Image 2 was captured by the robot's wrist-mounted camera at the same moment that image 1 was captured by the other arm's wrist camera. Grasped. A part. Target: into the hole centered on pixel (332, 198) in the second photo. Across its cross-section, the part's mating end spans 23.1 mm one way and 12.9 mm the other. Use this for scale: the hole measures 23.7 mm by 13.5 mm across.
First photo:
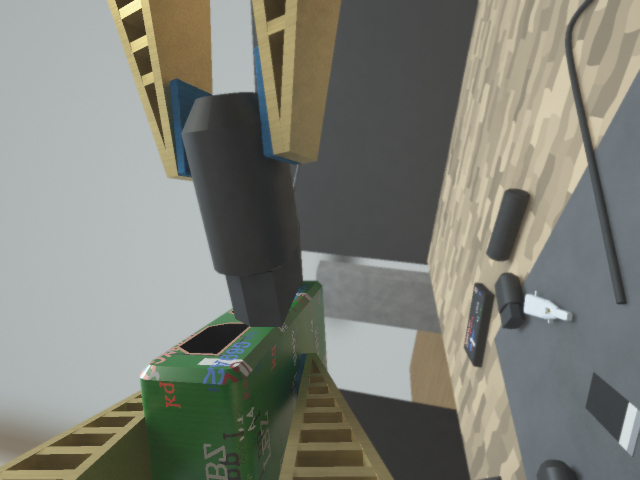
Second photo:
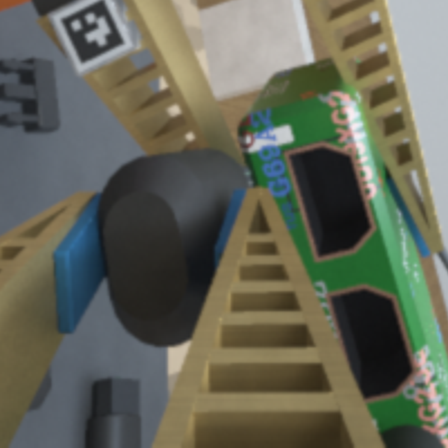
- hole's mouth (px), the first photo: (215, 336)
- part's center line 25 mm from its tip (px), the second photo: (194, 231)
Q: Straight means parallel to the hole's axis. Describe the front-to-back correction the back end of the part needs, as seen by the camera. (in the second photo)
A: Leaning away from the camera
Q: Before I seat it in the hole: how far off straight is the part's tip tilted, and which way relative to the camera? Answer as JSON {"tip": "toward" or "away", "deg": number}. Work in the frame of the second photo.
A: {"tip": "away", "deg": 13.0}
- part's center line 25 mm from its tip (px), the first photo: (252, 210)
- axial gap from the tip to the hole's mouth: 12 mm
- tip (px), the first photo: (269, 302)
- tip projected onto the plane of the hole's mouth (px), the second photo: (239, 193)
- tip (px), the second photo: (228, 214)
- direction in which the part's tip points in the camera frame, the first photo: [0.13, 0.93, 0.34]
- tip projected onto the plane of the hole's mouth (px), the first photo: (272, 347)
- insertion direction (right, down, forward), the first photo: [0.06, 0.99, 0.09]
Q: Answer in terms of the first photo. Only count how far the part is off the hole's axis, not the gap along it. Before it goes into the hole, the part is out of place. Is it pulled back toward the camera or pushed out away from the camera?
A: Pulled back
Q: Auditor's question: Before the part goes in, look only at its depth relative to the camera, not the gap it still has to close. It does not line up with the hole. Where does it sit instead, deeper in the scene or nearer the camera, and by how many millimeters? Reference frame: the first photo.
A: Nearer the camera, 14 mm
